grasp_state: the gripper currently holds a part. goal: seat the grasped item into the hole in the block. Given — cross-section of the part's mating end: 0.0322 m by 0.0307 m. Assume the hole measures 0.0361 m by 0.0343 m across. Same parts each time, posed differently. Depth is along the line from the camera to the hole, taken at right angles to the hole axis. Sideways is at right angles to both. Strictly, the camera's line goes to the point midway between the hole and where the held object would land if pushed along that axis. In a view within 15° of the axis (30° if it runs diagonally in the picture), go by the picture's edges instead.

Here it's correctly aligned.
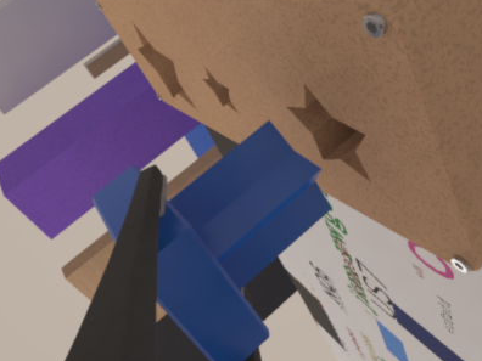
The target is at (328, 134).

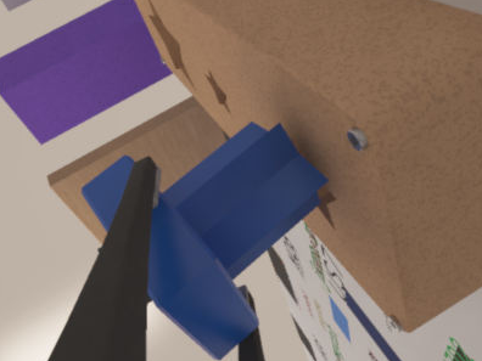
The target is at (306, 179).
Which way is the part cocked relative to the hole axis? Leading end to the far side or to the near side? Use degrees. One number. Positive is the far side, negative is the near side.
3
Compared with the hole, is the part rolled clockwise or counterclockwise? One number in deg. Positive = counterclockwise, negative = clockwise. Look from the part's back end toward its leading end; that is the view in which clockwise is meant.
-11
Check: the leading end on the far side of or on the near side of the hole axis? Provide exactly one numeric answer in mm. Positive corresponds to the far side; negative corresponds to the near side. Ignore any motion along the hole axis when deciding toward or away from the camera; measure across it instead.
-12.3
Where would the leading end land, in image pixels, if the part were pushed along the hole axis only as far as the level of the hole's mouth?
(302, 152)
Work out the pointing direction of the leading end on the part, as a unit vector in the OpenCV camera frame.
[0.77, -0.61, 0.18]

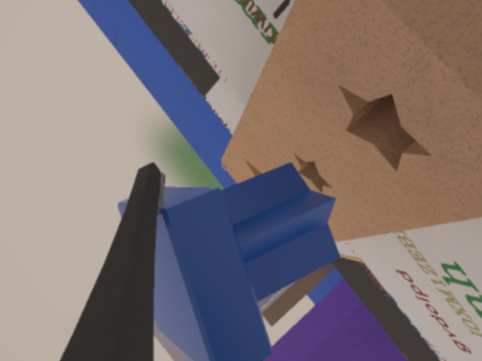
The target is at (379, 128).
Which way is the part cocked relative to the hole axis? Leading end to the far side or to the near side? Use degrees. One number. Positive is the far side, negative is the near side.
17
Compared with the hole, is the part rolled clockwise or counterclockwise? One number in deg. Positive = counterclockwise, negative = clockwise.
-19
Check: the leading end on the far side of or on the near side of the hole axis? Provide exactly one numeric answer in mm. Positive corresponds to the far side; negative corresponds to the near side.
9.4
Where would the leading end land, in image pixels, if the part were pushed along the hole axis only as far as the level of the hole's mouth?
(379, 148)
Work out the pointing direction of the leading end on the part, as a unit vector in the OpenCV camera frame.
[0.86, -0.29, 0.42]

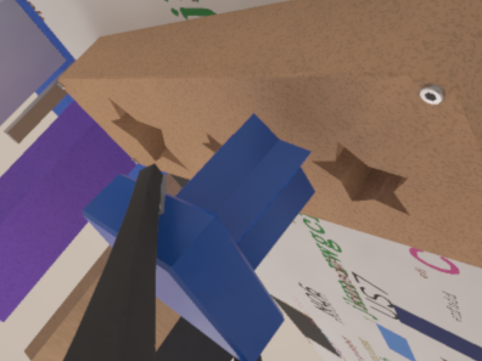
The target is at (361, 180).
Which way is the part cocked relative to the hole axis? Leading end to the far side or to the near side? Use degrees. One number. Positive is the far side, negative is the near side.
4
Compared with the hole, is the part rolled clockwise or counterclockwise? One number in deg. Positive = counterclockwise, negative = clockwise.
-5
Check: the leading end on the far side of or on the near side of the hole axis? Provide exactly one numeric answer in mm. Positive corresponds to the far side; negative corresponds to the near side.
-9.4
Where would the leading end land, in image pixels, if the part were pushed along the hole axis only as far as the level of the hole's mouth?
(297, 123)
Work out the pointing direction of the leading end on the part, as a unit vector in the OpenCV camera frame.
[0.64, -0.67, 0.38]

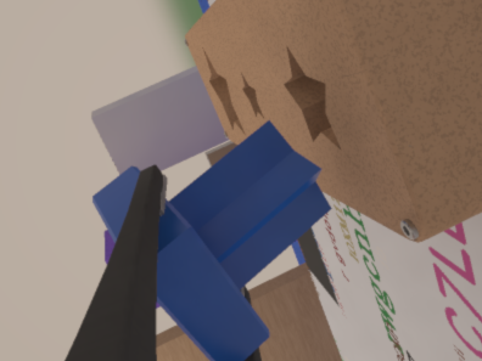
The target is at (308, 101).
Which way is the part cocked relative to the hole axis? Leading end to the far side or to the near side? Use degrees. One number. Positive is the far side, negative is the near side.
5
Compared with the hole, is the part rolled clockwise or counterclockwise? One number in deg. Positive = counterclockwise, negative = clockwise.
-17
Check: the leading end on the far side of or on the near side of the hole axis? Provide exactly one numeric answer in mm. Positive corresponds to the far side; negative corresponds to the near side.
-5.1
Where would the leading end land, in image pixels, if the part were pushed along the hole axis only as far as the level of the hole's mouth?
(335, 144)
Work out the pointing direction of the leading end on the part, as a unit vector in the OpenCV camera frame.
[0.77, -0.61, 0.18]

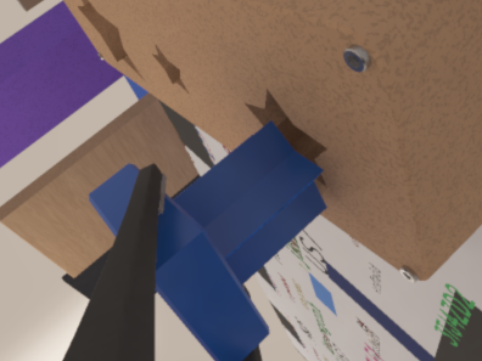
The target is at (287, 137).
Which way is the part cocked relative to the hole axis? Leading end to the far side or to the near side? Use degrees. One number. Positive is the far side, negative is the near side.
2
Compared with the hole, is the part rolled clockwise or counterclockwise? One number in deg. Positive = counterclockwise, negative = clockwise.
6
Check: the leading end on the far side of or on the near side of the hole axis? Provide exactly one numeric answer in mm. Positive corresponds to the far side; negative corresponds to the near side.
7.1
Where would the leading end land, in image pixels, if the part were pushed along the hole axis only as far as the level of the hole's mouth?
(295, 158)
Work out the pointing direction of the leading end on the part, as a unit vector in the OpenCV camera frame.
[0.76, -0.60, 0.23]

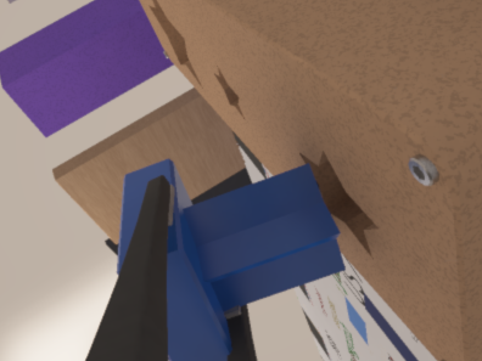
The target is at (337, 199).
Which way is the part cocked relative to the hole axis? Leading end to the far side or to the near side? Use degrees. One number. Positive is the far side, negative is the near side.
-5
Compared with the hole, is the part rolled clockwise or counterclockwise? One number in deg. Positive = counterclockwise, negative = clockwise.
10
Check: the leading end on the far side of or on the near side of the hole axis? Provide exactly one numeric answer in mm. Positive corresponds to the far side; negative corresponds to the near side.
6.4
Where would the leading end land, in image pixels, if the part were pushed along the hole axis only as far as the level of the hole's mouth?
(334, 204)
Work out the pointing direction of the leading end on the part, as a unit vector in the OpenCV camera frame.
[0.94, -0.35, -0.06]

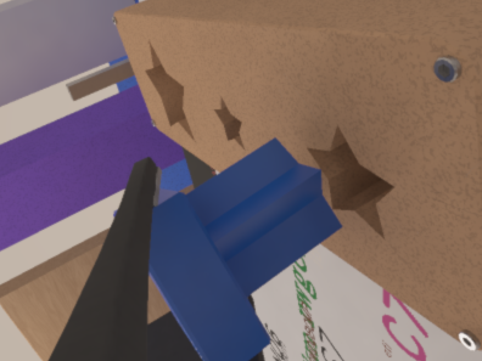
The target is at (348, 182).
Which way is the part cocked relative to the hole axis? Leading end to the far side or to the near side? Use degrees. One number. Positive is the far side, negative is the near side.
-3
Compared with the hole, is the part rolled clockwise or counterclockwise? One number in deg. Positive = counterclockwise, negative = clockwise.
23
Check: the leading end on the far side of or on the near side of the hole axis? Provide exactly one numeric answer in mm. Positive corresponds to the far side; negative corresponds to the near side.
7.8
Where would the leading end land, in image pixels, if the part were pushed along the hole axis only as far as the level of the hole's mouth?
(326, 171)
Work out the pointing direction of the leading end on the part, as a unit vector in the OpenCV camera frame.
[0.83, -0.51, 0.25]
